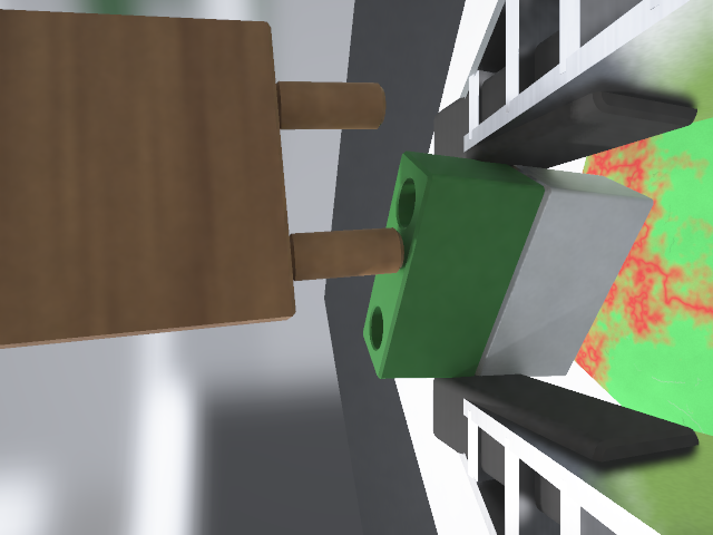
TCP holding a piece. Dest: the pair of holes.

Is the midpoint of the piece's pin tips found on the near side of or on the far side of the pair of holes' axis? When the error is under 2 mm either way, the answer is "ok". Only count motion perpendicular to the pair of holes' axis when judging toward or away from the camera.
ok
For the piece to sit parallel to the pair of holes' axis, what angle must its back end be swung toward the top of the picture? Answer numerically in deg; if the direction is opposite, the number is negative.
7.5
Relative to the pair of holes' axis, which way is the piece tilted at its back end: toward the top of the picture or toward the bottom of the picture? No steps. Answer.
Down
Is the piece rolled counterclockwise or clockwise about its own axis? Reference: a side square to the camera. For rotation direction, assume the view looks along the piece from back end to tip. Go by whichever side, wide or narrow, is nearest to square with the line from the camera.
Counterclockwise
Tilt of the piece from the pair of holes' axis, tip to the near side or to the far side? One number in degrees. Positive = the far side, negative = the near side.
-1.2
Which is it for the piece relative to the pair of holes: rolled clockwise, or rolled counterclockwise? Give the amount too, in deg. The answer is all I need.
Counterclockwise, 38.1°
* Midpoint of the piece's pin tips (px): (389,176)
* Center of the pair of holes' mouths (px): (389,269)
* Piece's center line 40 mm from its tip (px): (31,187)
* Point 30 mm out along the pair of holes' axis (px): (144,256)
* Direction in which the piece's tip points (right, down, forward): [0.97, -0.08, 0.22]
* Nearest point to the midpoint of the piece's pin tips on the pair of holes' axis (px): (378,269)
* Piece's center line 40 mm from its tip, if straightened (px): (24,136)
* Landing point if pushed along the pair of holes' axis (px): (400,177)
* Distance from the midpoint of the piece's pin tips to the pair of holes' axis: 12.0 mm
